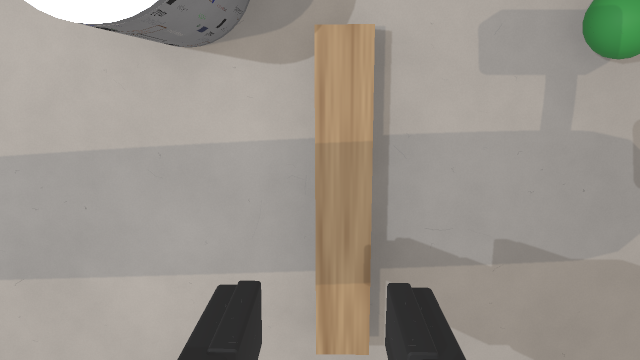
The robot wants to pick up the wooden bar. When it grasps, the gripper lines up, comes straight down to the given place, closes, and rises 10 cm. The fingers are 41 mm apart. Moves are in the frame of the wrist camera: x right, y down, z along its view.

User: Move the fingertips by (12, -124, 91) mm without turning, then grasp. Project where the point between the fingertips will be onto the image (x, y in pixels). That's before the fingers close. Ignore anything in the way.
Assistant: (345, 25)

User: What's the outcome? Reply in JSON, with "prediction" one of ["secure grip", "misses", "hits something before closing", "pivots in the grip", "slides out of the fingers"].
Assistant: {"prediction": "secure grip"}
